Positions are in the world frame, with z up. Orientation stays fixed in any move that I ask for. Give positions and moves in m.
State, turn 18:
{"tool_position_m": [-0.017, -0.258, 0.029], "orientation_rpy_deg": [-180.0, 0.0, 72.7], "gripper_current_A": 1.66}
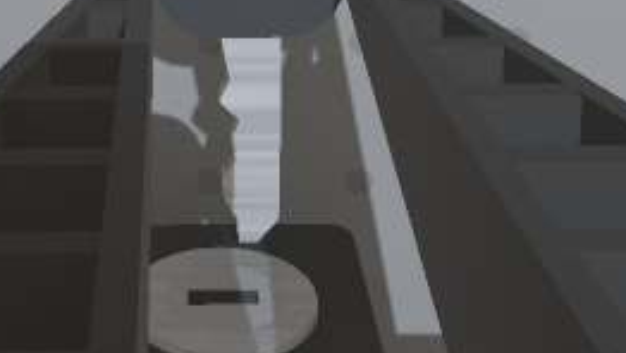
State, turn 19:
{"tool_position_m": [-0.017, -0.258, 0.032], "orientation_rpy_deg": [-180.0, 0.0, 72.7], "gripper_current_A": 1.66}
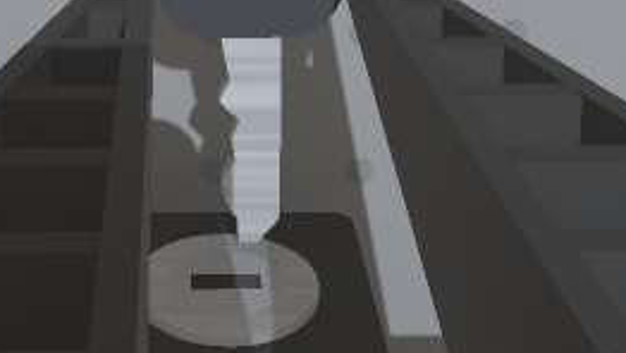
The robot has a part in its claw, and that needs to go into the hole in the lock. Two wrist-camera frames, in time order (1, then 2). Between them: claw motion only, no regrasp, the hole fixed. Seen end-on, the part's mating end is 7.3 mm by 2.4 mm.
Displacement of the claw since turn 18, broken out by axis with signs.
[0.000, 0.000, 0.003]
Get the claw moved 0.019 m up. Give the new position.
[-0.017, -0.258, 0.051]
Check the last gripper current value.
1.66 A
